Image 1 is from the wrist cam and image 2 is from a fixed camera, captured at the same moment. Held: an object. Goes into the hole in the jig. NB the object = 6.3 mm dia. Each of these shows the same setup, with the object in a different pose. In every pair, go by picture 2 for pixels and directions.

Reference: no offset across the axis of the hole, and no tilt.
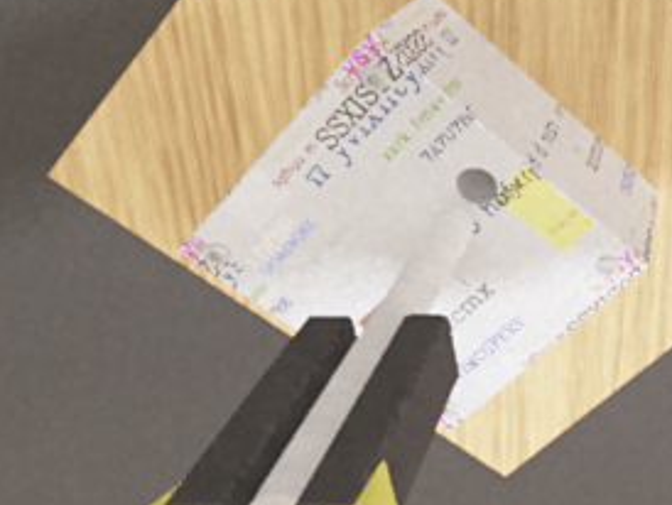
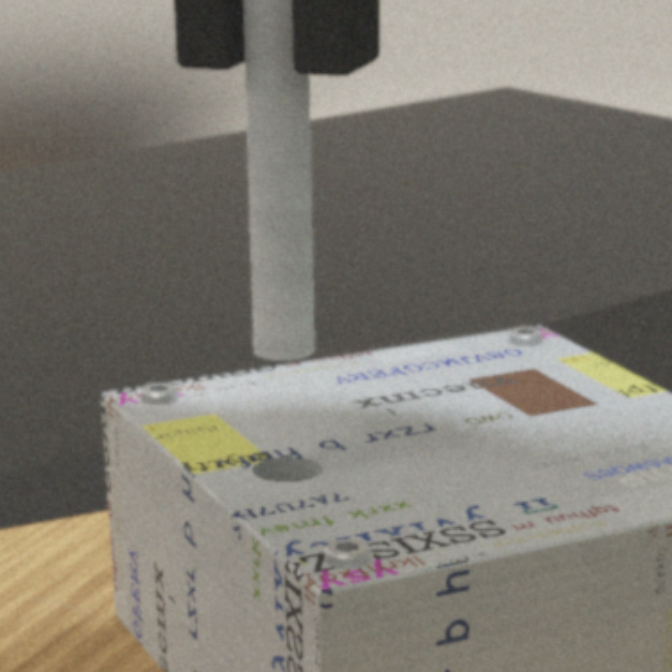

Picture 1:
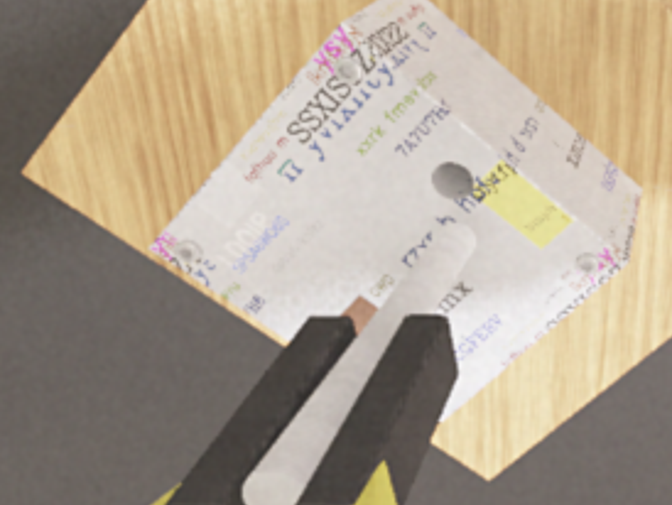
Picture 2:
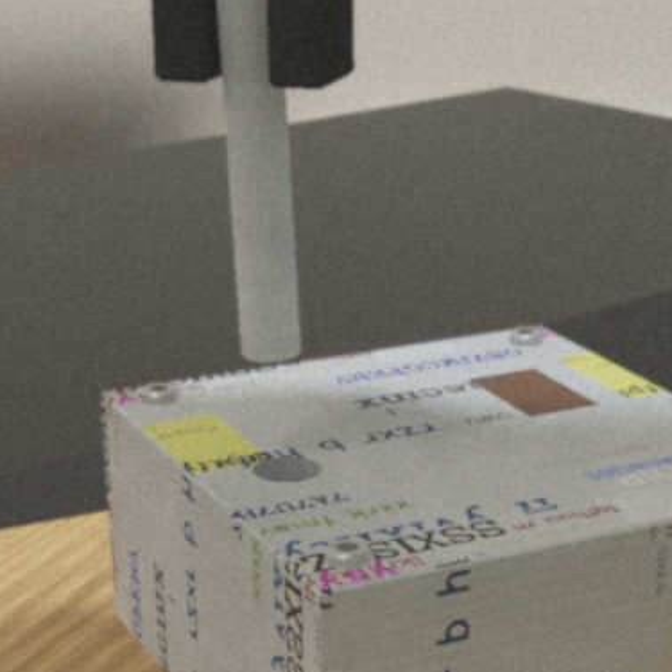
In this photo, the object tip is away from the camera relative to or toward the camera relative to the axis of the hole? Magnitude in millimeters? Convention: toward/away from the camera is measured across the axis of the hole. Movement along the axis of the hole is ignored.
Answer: away, 5.9 mm
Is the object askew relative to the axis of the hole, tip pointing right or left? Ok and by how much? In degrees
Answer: right, 2°
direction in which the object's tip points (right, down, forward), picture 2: [0.03, 0.87, 0.49]
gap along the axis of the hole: 11.5 mm

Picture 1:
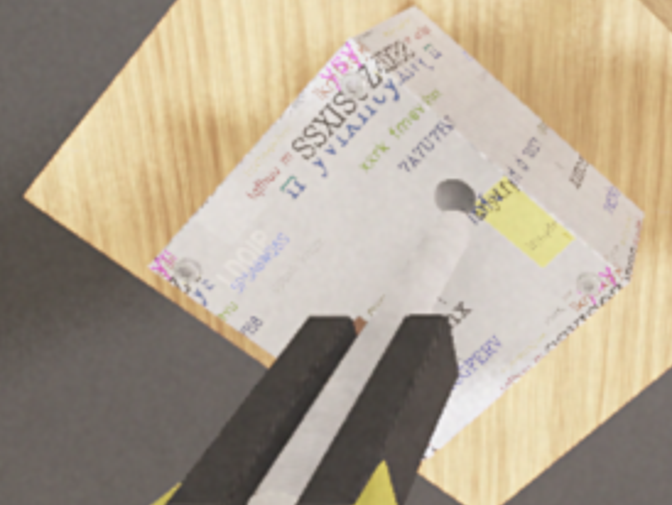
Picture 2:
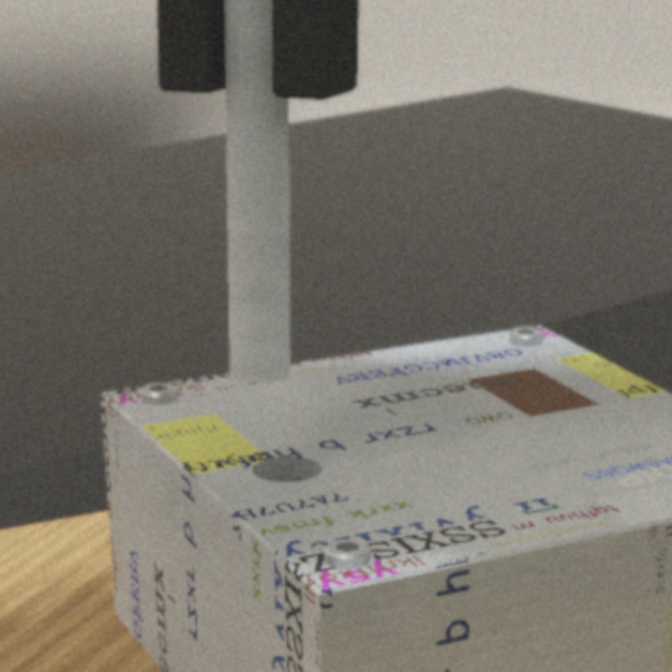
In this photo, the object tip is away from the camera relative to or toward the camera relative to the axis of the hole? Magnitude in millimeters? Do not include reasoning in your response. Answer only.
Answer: away, 1.6 mm
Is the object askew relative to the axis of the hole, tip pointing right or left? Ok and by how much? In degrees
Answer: left, 1°
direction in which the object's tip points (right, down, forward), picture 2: [-0.01, 0.93, 0.36]
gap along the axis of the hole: 10.3 mm

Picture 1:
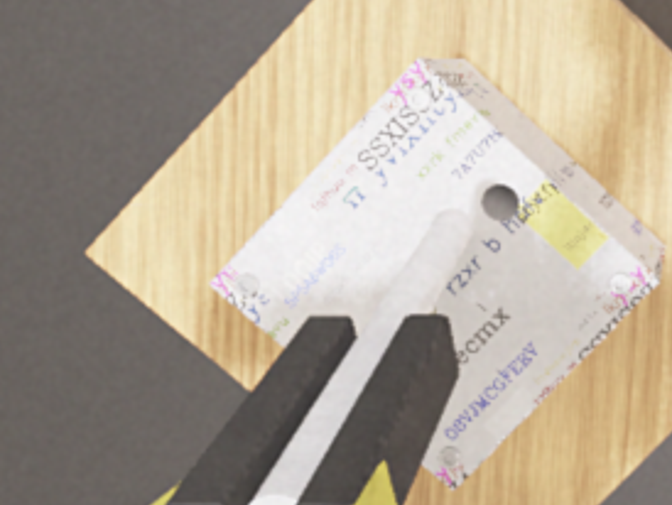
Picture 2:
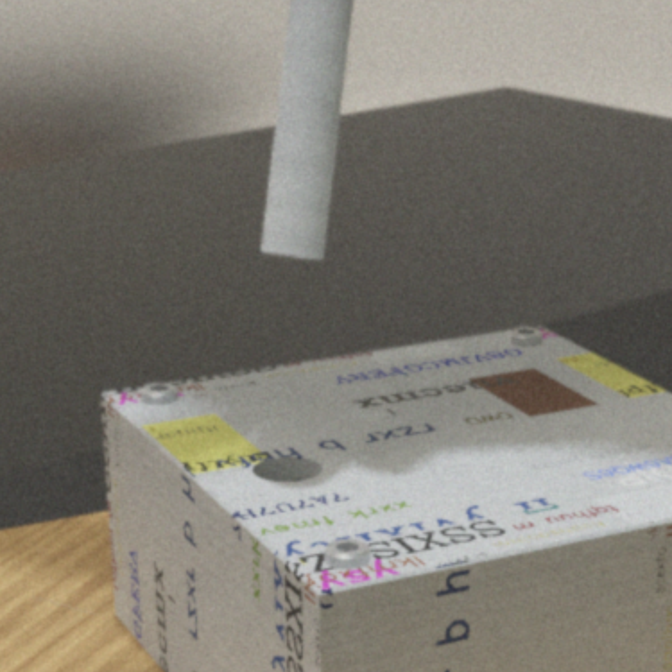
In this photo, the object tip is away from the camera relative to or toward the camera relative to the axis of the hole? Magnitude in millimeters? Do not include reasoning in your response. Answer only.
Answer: toward, 1.2 mm
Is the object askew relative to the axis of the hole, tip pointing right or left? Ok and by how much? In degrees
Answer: left, 8°
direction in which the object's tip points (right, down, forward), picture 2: [-0.12, 0.99, 0.12]
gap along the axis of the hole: 23.9 mm

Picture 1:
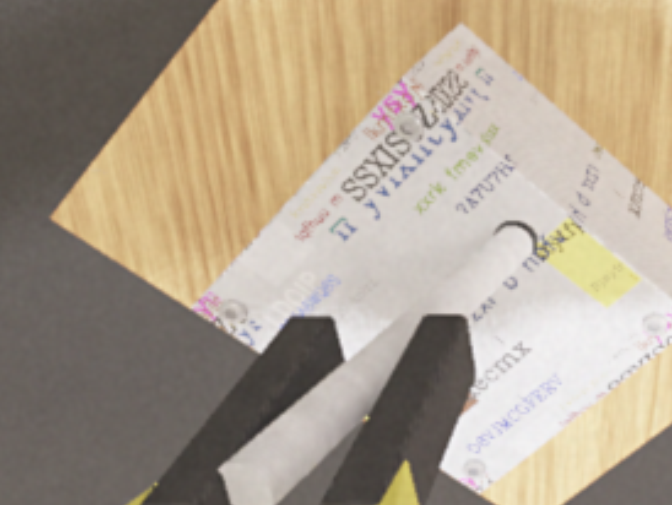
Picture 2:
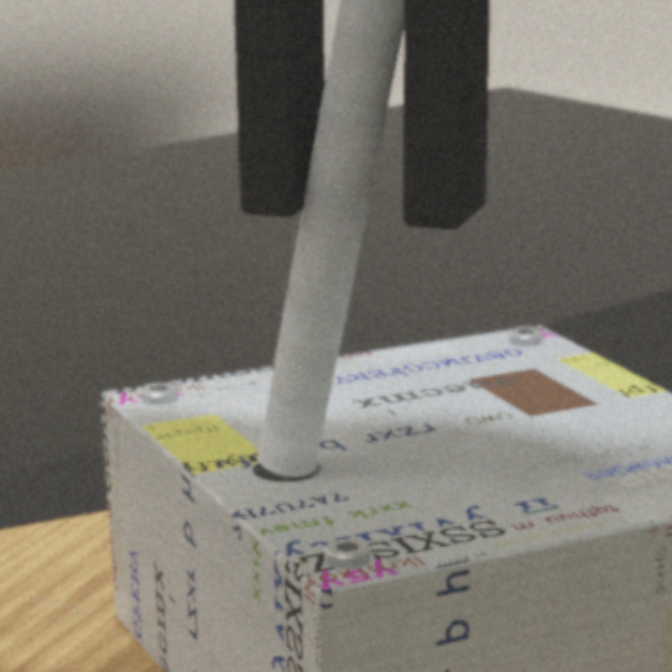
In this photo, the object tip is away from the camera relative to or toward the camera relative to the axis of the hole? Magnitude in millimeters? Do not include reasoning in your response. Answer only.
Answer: away, 0.2 mm
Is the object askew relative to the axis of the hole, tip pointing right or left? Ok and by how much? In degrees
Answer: left, 10°
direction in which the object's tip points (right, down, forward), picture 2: [-0.19, 0.81, 0.56]
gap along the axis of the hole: 1.0 mm

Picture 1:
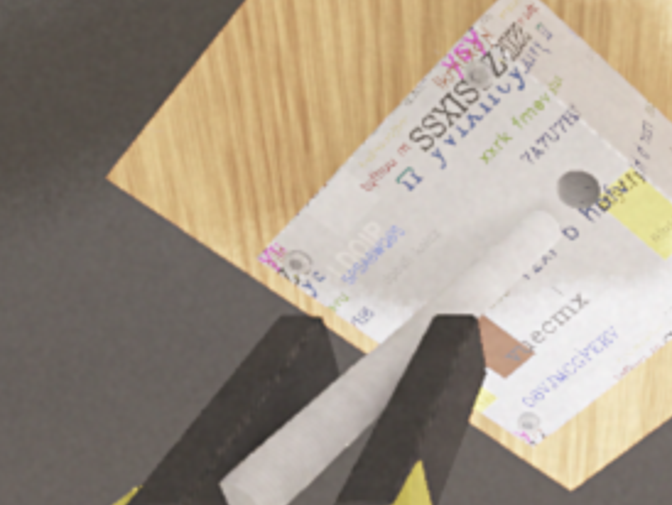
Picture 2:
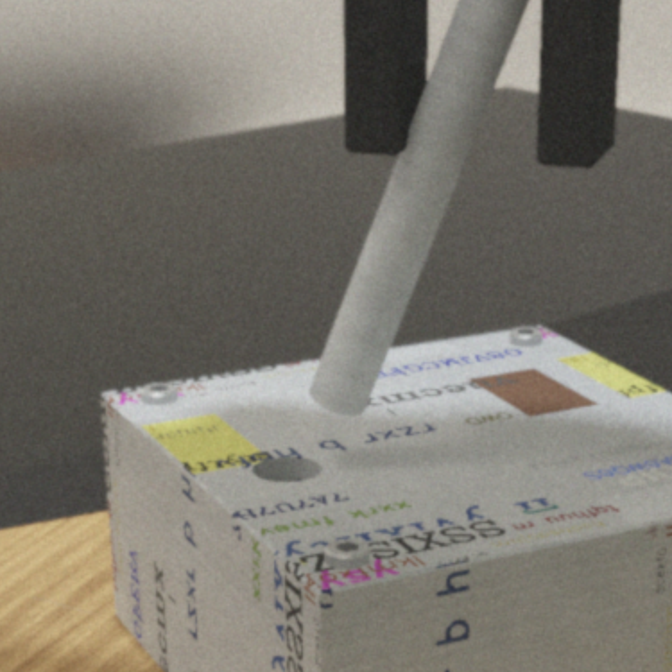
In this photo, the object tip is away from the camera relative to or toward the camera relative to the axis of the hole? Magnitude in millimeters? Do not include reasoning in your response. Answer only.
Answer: away, 1.2 mm
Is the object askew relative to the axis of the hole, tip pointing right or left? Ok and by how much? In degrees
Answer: left, 20°
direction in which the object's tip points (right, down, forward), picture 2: [-0.35, 0.81, 0.47]
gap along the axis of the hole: 7.3 mm
